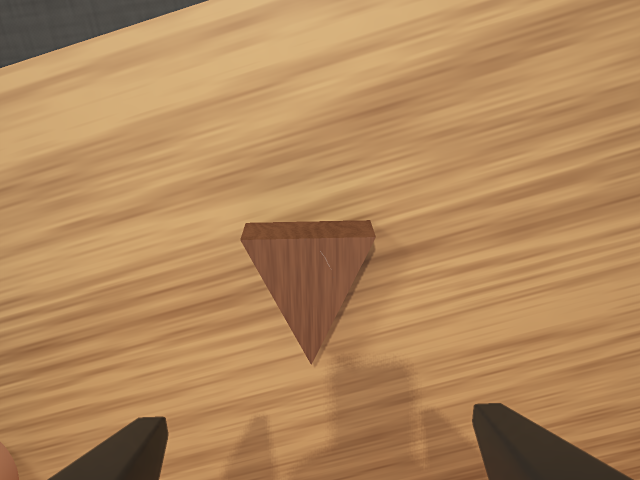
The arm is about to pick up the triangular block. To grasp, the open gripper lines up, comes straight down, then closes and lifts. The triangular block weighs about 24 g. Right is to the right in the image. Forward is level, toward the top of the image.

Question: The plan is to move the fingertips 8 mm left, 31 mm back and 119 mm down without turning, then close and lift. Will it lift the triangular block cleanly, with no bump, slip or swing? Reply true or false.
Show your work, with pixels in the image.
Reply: Open fingertips: (221, 296) and (370, 290)
Their height above the table: 16 mm
Way in: clear.
The fingers overlap it by 5 mm from their tips.
Width at the pads: 34 mm
Once gripped, the pads press on it about 25° from head-on.
Weight: about 24 g
Center of mass: (309, 273), 7 mm horizontally from the middle of where it's gripped
The pads can hold that.
Answer: true

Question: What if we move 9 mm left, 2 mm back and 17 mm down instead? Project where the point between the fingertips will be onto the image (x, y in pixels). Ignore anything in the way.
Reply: (281, 381)
